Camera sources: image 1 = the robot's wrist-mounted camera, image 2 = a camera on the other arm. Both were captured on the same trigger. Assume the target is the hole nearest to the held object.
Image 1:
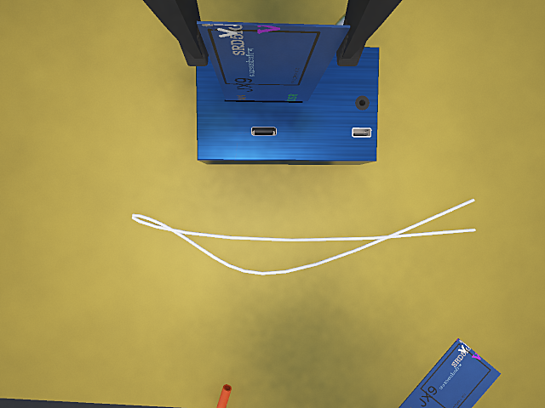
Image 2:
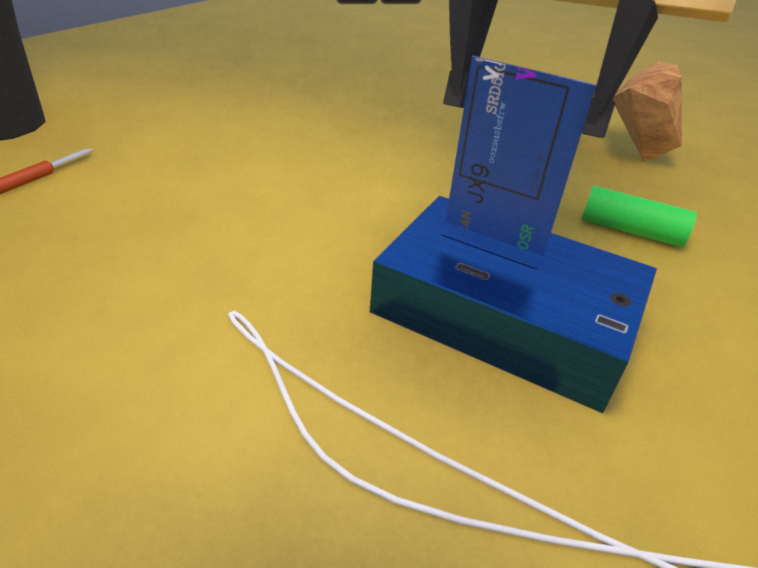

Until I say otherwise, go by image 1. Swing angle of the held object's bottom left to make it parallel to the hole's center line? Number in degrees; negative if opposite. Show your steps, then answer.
Bottom at (267, 100)
50 mm back along its center line: (270, 67)
If it were straight, that would be at (270, 67)
The difference has a component of 0.0 px right
At about 2.09 px/mm, that's 0.0 / 2.09 = 0.0 mm
Its top leans asin(0.0 / 50) = 0° that way
Final answer: 0

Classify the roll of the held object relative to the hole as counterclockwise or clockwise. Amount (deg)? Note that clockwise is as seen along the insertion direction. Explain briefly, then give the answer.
Across its bottom, its midline runs from (227, 99) to (305, 100)
Matched to the hole, that would run from (227, 99) to (305, 100)
So it's rolled about 0°
Final answer: 0°

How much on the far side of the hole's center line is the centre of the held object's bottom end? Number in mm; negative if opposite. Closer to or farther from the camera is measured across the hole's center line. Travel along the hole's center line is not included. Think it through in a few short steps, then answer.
Image 1: bottom at (267, 100), hole at (263, 101)
Image 2: bottom at (493, 238), hole at (487, 251)
Let g be the gap along the axis, d the offset away from image 1's camera, and s the offset to the right in image 1
s ≈ 2.1 mm
In image 1 it looks 0.9 mm out along the axis: 0.29 g + 0.96 d - 0.02 s = 0.9
In image 2 it looks 7.3 mm out along the axis: 0.83 g + 0.54 d - 0.18 s = 7.3
Solving: g = 10.7 mm, d = -2.3 mm
Final answer: -2.3

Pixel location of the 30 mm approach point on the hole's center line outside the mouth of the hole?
(264, 85)

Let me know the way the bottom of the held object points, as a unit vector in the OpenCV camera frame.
[-0.05, -0.06, 1.00]

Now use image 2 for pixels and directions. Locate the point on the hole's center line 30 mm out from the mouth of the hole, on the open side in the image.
(498, 202)

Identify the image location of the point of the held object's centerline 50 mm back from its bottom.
(513, 148)

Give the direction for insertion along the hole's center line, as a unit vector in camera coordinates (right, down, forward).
[-0.06, 0.77, 0.63]

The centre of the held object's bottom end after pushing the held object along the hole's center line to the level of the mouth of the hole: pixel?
(489, 254)

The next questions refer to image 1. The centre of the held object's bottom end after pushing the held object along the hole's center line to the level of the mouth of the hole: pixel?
(266, 104)
